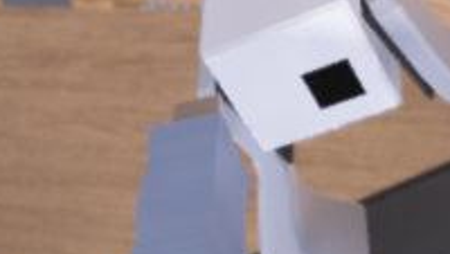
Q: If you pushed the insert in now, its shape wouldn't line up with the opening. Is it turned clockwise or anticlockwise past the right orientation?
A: It's turned clockwise past it.
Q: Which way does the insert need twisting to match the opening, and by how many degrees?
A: Counterclockwise, 9°
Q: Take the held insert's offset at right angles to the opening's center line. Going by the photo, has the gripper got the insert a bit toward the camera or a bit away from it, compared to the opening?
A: A bit toward the camera, 2 mm.
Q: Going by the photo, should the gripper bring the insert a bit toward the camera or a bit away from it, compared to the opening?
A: A bit away from the camera, 2 mm.
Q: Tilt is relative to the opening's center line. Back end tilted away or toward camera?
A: toward
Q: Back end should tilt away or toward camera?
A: away
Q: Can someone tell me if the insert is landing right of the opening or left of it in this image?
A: It's landing left of it.
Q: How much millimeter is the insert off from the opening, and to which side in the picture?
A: 20 mm to the left
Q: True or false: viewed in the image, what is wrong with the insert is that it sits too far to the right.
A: False
